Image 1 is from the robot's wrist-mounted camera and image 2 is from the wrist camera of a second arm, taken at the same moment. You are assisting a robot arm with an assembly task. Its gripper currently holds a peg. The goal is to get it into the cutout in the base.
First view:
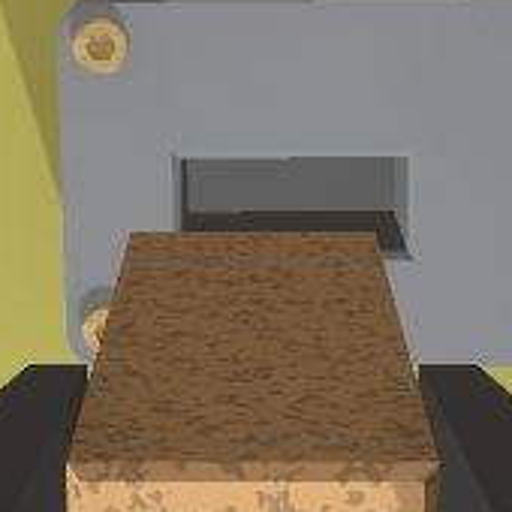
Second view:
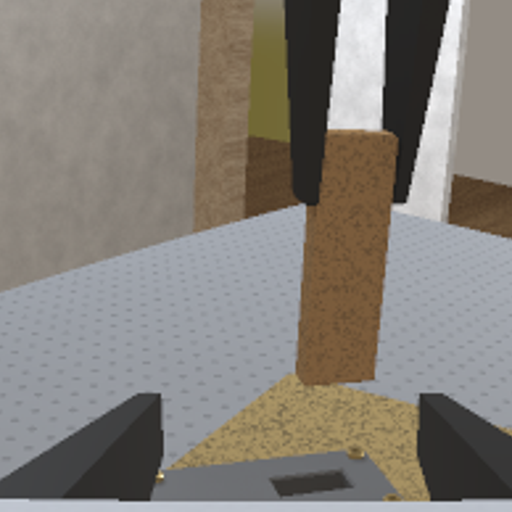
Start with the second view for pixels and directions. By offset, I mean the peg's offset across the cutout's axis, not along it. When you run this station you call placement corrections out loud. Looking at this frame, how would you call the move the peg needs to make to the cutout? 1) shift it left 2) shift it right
1
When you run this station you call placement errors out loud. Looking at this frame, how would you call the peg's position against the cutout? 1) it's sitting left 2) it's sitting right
2
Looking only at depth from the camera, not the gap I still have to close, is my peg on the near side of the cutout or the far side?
It's on the far side.
